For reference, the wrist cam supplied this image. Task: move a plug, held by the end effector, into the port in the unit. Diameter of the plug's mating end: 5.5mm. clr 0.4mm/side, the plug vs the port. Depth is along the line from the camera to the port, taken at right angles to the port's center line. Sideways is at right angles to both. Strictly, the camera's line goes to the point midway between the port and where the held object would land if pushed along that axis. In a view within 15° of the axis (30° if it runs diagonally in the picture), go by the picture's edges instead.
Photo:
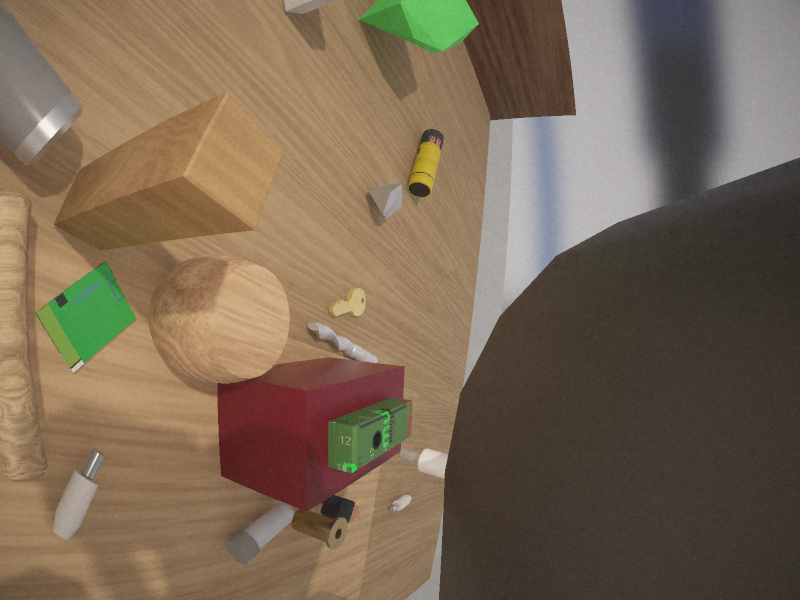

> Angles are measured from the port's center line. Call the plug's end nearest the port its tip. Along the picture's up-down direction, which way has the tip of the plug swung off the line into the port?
Upward

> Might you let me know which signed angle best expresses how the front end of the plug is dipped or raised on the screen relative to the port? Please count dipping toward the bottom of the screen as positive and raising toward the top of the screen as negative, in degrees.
-5°

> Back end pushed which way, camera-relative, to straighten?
Away from the camera.

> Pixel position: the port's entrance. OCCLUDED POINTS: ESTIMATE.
[377, 440]

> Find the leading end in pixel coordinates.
[401, 453]

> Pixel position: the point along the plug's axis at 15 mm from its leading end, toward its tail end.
[432, 462]

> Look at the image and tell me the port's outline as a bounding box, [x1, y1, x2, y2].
[373, 433, 380, 446]

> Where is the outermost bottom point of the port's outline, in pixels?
[375, 446]

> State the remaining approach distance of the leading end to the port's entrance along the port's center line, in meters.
0.0121 m

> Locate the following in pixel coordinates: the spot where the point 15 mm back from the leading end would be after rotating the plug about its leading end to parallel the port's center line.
[434, 459]

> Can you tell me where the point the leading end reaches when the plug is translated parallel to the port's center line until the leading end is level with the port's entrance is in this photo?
[375, 448]
